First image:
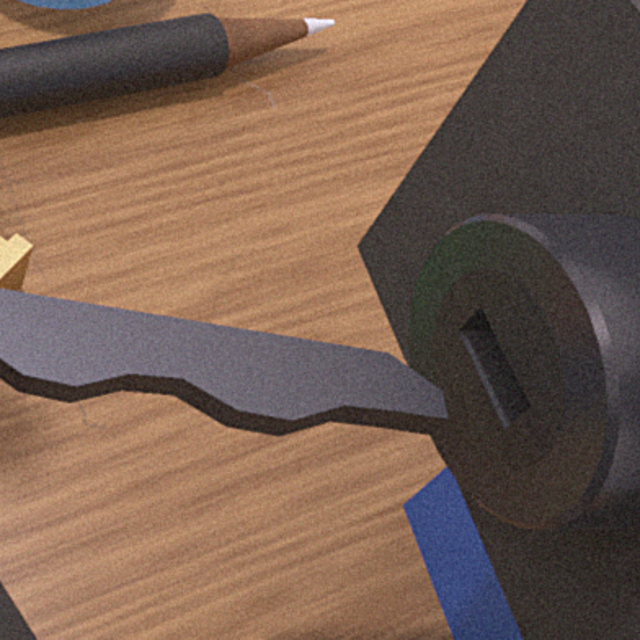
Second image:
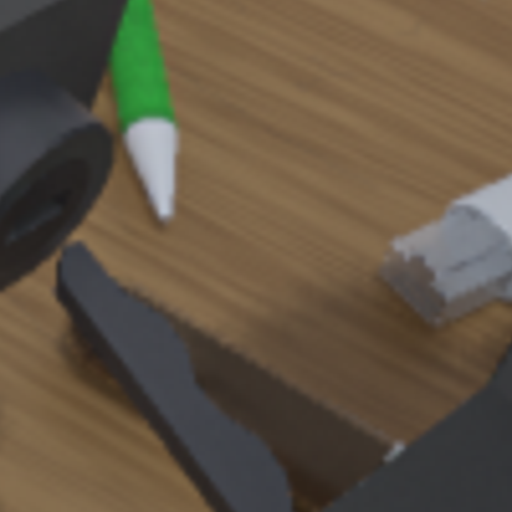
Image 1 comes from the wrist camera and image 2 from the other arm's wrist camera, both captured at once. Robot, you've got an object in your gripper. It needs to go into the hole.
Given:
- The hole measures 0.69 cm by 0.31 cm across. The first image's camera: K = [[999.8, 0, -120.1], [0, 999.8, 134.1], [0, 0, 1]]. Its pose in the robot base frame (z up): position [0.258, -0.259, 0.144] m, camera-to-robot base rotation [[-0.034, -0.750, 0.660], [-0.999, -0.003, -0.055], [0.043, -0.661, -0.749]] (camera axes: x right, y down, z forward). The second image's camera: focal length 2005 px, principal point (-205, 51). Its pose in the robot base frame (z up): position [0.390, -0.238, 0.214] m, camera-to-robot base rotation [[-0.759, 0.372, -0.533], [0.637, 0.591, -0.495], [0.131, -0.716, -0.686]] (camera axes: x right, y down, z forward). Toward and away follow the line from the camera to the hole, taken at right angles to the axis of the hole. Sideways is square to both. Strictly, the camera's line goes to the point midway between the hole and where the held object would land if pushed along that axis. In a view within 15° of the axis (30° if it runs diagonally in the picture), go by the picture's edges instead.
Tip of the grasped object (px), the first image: (436, 413)
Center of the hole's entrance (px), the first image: (493, 366)
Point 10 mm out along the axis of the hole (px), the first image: (339, 368)
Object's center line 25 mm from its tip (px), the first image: (46, 347)
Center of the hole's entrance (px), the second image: (38, 215)
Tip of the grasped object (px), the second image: (69, 251)
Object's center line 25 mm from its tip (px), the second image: (241, 480)
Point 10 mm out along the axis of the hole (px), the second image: (122, 291)
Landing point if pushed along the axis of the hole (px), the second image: (44, 229)
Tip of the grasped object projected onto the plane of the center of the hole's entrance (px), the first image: (481, 412)
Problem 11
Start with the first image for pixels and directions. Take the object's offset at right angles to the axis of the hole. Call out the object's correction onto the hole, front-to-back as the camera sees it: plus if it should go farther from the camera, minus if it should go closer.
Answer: -1.9 mm
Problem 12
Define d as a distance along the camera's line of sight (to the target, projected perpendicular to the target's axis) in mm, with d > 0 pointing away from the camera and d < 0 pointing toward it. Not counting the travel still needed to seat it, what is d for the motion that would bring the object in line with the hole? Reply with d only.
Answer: -1.9
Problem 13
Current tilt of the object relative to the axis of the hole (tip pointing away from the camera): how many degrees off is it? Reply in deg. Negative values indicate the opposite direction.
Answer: -6
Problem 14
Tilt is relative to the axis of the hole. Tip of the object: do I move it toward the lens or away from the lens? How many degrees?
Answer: Away from the lens, 6°
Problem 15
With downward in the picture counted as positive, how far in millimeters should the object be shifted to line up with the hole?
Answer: -2.8 mm
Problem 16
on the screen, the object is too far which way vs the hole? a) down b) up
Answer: a
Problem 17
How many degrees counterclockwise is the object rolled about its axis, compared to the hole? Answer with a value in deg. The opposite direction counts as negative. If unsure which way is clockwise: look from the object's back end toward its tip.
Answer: -1
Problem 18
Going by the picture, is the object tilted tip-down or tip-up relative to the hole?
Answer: tip-down
